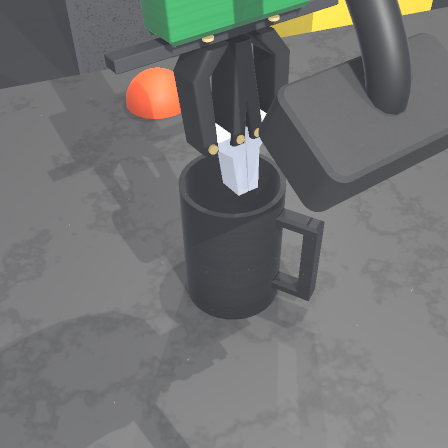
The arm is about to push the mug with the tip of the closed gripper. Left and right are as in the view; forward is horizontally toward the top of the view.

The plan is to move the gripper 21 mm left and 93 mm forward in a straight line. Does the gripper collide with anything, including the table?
No.
